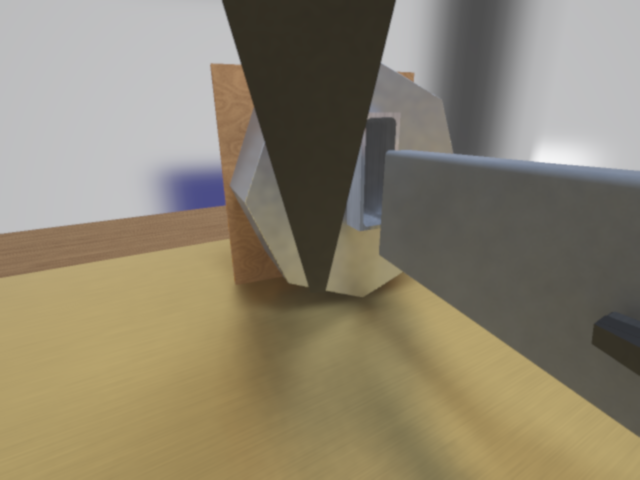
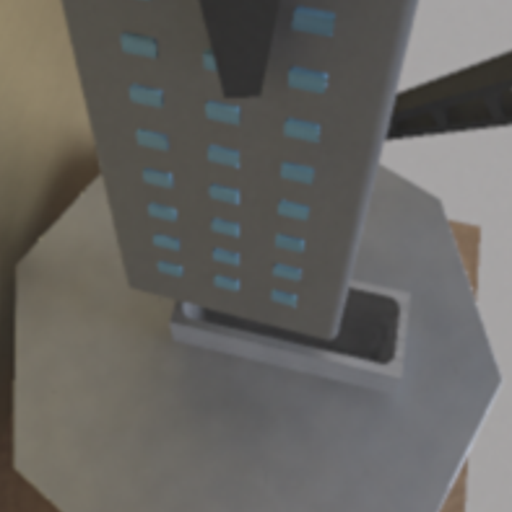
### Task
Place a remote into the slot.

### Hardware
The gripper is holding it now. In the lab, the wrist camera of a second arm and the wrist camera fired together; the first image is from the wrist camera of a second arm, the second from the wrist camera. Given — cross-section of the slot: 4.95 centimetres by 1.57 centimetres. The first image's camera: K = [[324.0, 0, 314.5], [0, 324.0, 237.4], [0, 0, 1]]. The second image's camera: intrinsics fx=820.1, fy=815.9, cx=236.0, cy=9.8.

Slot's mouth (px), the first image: [379, 174]
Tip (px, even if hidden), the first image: [395, 205]
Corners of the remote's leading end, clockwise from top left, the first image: [386, 151], [412, 151], [402, 252], [379, 255]
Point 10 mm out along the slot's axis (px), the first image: [391, 176]
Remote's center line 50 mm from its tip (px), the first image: [481, 238]
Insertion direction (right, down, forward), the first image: [-0.36, -0.29, 0.89]
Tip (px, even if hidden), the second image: [235, 284]
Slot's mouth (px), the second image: [291, 307]
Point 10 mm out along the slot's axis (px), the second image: [293, 291]
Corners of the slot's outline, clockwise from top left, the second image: [197, 252], [401, 298], [393, 367], [179, 315]
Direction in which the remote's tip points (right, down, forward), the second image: [0.00, 0.67, 0.74]
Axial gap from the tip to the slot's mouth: 11.1 mm
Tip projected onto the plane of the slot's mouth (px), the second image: [236, 302]
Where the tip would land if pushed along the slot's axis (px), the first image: [381, 200]

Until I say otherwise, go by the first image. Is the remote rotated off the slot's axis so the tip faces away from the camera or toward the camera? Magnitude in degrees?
Away, 3°

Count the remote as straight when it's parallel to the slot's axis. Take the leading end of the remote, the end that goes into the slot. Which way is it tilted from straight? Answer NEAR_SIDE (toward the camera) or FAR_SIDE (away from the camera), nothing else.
FAR_SIDE

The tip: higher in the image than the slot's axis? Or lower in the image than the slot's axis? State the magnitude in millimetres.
Lower, 11.6 mm

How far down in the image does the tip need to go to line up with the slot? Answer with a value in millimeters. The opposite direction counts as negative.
-11.6

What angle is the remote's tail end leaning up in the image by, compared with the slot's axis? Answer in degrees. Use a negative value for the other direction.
-1

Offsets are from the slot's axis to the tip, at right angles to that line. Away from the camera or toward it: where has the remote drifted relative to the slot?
Away from it

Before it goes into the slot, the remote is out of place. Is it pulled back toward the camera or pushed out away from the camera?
Pushed out

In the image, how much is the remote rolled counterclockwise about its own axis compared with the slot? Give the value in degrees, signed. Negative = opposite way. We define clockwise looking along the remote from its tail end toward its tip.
-1

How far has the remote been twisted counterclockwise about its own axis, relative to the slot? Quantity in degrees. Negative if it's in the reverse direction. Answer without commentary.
-1
